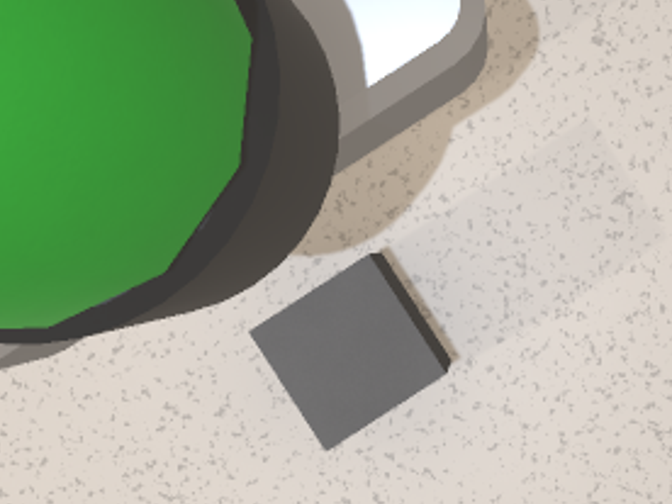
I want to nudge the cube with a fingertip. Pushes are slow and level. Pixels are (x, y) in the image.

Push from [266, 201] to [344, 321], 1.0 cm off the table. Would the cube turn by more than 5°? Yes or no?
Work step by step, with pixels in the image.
In the image, it goes mostly down.
The center of mass is at [355, 347]. Projected to the push's height, it's at [358, 344].
The push's line passes through the center of mass.
Pushing down, through the center of mass, slides it with almost no turn.
Answer: No
